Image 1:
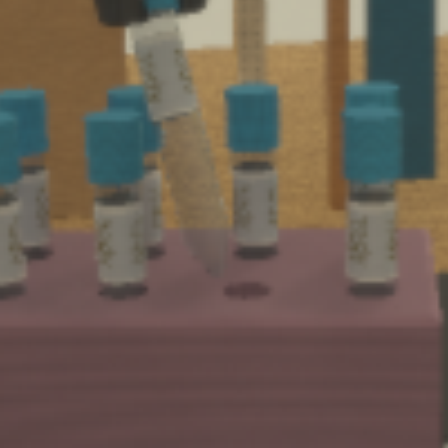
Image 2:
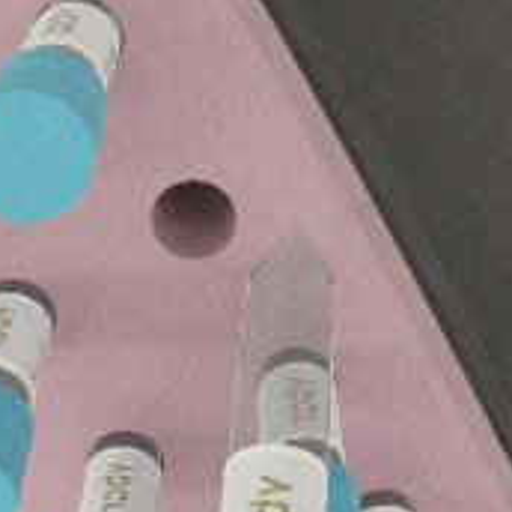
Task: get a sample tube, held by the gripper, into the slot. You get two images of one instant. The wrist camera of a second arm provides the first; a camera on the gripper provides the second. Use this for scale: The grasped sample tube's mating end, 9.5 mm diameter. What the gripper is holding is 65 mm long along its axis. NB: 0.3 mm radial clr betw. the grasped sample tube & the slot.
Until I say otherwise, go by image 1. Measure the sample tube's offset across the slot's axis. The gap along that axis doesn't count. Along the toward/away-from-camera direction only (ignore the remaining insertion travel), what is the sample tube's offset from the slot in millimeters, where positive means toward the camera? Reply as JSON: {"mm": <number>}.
{"mm": 10.2}
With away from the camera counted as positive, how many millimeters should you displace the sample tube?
10.2 mm
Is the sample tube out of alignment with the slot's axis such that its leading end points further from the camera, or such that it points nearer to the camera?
Nearer
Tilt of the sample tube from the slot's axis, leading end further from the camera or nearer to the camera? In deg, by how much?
16° nearer
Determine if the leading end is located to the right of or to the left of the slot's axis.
Left
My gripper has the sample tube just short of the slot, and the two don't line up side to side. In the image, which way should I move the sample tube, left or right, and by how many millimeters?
Right, 5.6 mm
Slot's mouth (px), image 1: (246, 290)
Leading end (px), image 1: (218, 277)
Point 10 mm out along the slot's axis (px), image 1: (245, 243)
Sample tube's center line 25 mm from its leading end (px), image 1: (185, 152)
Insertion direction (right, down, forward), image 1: [0.02, 0.95, 0.31]
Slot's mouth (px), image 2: (193, 220)
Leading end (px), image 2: (296, 232)
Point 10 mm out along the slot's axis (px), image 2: (191, 258)
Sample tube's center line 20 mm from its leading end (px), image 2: (285, 373)
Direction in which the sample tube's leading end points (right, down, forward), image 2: [0.08, -0.79, 0.61]
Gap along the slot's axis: 6.4 mm
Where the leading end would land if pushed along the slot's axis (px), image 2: (293, 209)
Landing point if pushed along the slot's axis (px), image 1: (219, 308)
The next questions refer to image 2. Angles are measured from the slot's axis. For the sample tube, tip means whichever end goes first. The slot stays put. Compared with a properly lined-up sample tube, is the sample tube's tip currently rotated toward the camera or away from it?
The tip is rotated 19° toward the camera.
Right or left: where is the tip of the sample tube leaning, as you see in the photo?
right
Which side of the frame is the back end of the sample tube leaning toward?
Left
